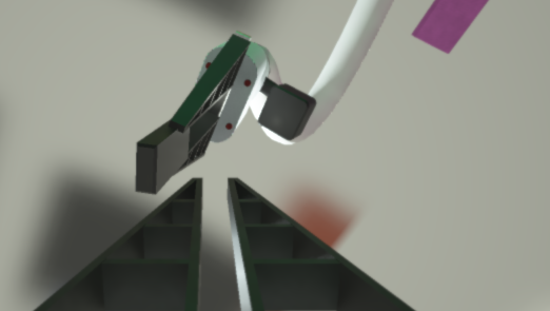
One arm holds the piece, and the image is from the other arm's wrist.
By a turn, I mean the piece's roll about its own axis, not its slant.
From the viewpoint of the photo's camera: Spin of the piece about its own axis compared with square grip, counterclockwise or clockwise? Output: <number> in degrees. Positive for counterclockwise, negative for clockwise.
+17.8
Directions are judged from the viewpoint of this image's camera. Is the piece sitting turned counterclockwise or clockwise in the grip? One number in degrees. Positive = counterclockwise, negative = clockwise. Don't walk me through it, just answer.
+17.8
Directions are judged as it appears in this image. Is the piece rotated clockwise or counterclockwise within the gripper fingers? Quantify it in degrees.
17.8° counterclockwise
